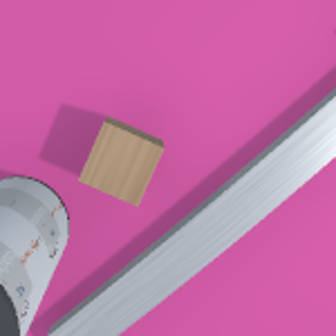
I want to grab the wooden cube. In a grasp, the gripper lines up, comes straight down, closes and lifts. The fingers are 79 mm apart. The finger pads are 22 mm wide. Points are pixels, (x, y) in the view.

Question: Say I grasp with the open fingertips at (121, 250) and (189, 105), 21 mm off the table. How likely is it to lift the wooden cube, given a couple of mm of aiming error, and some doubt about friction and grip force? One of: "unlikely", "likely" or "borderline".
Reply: likely
